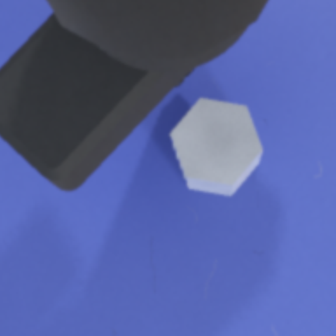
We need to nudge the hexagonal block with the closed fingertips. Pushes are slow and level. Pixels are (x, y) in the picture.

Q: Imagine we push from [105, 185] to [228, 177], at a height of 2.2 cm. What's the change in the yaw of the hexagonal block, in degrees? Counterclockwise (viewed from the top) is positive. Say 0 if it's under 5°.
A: 51
